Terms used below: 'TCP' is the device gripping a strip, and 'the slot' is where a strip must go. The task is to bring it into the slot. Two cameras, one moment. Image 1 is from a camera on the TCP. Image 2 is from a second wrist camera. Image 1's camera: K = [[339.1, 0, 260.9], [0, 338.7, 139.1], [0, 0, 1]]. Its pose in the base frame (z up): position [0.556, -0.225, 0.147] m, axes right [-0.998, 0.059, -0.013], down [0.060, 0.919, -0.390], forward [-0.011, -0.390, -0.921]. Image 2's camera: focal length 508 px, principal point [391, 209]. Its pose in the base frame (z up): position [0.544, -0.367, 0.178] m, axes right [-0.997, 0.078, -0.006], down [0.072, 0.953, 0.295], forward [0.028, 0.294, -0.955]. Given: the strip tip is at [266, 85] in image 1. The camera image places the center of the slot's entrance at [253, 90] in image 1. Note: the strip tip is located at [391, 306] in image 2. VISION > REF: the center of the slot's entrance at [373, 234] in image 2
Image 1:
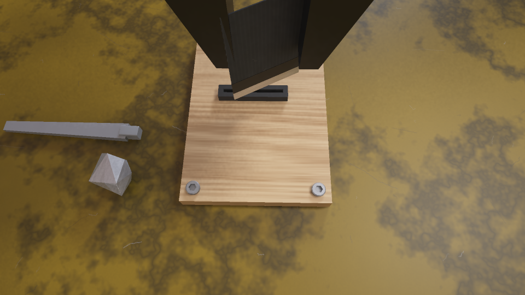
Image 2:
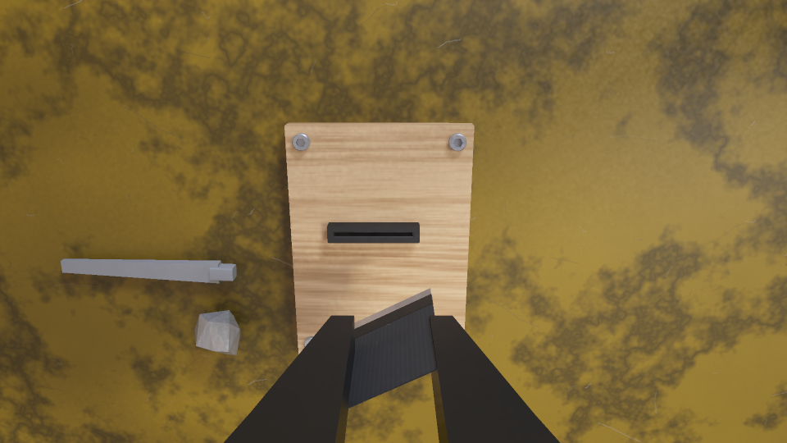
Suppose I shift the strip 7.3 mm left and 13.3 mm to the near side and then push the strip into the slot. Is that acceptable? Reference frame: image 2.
Not yet. Twist the strip 27° clockwise, as seen from its tail end. Then make that move, and guide it straight in.
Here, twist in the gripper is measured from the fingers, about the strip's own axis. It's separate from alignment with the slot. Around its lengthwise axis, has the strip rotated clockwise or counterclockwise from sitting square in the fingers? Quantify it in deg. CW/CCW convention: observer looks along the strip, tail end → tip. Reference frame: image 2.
counterclockwise, 27°
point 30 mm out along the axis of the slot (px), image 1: [250, 49]
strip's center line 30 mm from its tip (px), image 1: [266, 29]
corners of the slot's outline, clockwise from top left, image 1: [223, 89], [282, 89], [282, 92], [223, 91]
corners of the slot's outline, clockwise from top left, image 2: [334, 232], [412, 232], [412, 236], [334, 236]
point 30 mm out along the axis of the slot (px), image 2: [369, 269]
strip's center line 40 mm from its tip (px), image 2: [389, 387]
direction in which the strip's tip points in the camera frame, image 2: [0.01, -0.28, 0.96]
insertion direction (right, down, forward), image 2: [0.01, -0.30, 0.96]
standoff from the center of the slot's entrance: 26.9 mm
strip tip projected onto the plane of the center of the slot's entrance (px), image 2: [392, 270]
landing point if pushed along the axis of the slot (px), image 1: [266, 117]
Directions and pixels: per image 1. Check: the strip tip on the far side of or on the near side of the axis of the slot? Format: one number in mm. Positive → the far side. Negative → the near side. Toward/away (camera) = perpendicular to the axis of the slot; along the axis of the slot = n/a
-14.1
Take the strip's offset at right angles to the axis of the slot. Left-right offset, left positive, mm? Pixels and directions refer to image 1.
-5.8 mm
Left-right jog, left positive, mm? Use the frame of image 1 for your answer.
5.8 mm
